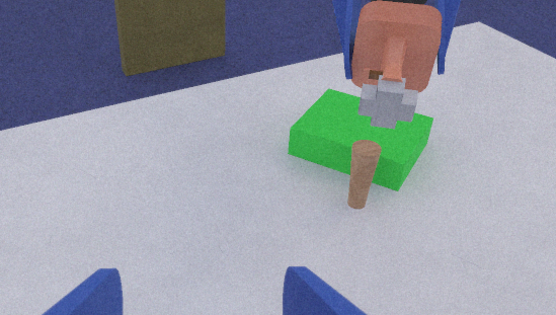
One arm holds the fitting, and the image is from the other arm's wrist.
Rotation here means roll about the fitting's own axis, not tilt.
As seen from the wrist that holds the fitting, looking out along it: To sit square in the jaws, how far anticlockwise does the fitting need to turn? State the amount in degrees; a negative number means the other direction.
-11
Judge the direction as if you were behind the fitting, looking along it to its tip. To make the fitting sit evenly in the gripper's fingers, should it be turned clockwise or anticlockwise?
clockwise
